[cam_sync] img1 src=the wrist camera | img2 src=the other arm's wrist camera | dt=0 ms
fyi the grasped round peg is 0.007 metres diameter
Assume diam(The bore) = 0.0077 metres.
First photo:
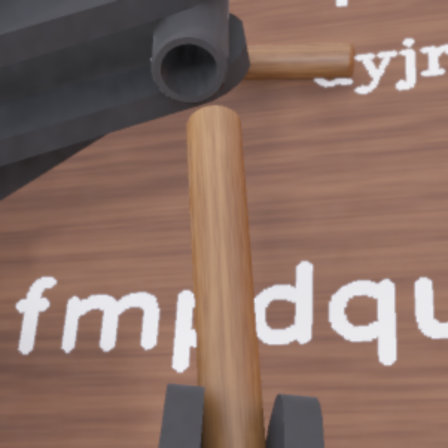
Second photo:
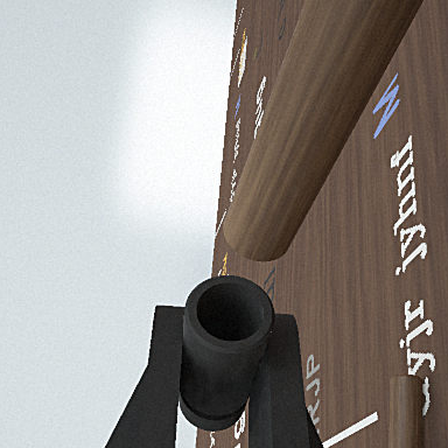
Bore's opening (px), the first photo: (189, 71)
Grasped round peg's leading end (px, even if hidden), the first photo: (213, 123)
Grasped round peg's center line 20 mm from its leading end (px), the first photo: (221, 253)
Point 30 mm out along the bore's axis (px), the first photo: (179, 236)
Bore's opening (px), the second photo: (230, 311)
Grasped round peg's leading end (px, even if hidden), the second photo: (255, 236)
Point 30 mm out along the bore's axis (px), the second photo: (276, 84)
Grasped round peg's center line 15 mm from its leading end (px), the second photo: (309, 116)
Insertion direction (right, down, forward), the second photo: [-0.05, 0.45, 0.89]
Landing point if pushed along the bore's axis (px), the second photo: (243, 288)
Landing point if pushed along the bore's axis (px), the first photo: (215, 76)
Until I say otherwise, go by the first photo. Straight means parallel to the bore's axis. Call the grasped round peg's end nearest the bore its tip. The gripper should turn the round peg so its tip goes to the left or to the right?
So the tip goes to the right.
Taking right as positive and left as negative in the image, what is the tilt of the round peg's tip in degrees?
-4°
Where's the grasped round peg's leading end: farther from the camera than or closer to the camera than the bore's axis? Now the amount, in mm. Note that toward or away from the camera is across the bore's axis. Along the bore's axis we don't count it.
0.6 mm farther
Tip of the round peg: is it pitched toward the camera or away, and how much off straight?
Toward, 8°
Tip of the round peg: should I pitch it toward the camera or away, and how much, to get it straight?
Away, 8°
